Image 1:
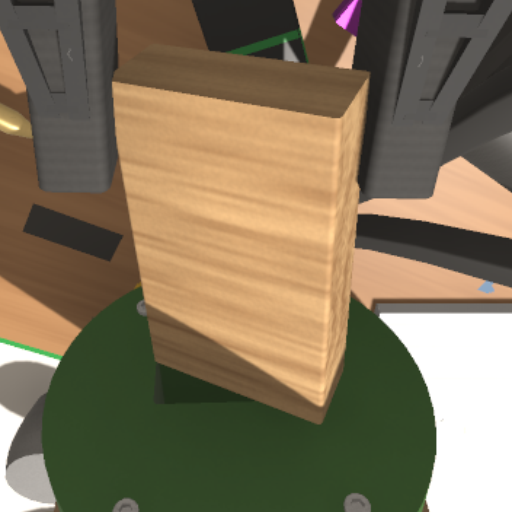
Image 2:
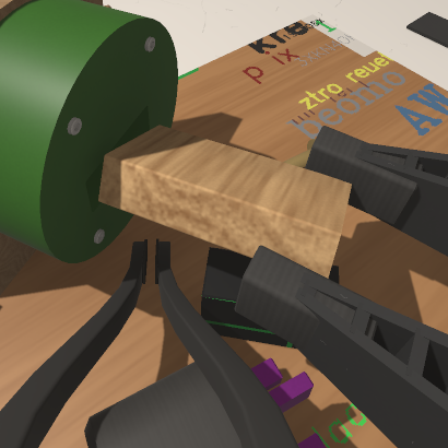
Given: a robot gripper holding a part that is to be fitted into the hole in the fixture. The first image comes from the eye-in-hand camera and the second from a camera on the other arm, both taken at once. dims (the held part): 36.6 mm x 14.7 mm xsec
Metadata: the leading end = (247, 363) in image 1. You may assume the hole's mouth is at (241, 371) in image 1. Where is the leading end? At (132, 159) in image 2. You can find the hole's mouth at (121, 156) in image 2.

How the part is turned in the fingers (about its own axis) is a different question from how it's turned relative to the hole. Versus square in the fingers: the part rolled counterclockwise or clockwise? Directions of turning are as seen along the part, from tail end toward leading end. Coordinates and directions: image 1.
Clockwise
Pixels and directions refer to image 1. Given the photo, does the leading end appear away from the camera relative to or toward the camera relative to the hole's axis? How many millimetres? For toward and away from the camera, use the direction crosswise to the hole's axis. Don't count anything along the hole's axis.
Toward, 1.8 mm
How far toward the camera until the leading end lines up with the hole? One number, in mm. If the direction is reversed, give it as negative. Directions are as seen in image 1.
-1.8
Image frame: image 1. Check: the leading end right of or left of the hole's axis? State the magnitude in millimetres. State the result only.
Right, 1.2 mm
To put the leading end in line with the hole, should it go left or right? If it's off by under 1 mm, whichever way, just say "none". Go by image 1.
Left
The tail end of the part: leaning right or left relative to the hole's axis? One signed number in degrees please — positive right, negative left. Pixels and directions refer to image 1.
-1
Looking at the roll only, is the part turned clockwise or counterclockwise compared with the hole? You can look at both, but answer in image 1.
Clockwise
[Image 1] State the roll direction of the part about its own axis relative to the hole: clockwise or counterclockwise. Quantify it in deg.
Clockwise, 28°
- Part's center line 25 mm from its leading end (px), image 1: (242, 274)
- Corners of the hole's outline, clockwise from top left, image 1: (157, 347), (322, 341), (334, 399), (153, 404)
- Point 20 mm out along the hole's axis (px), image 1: (240, 304)
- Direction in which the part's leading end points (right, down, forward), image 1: [0.08, 0.81, 0.57]
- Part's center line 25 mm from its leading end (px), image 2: (205, 184)
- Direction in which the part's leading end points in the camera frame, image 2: [-0.91, -0.26, 0.32]
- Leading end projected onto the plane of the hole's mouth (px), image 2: (118, 154)
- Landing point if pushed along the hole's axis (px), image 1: (247, 378)
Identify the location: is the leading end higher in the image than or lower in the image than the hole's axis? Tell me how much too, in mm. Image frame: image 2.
Higher, 0.2 mm
